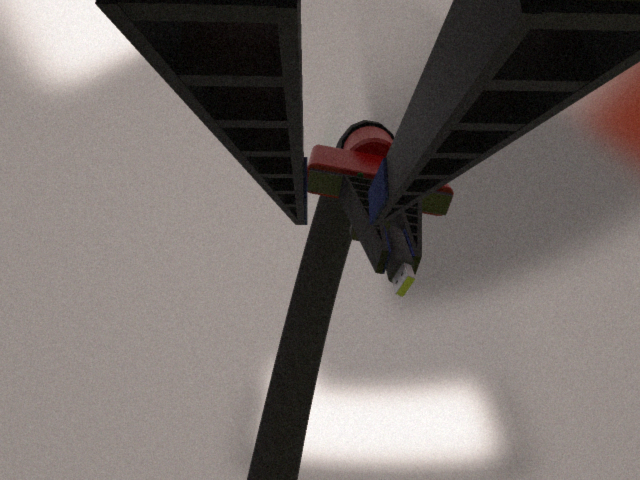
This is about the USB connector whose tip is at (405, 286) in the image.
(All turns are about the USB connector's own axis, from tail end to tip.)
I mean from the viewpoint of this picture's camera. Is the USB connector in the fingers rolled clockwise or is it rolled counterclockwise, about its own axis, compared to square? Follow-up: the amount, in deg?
Clockwise, 14°
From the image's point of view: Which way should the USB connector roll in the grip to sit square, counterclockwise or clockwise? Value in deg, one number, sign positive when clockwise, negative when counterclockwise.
-14
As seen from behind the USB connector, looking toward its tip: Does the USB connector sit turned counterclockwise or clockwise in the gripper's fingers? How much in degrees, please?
Counterclockwise, 14°
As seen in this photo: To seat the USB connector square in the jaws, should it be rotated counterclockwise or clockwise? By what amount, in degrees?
Counterclockwise, 14°
